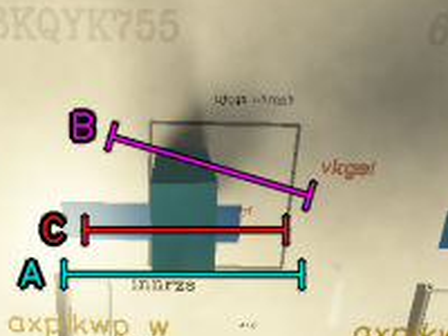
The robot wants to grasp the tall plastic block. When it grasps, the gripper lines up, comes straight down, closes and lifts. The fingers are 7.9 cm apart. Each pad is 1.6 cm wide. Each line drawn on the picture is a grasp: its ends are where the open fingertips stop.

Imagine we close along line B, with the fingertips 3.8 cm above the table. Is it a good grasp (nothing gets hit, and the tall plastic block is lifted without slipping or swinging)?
Yes.
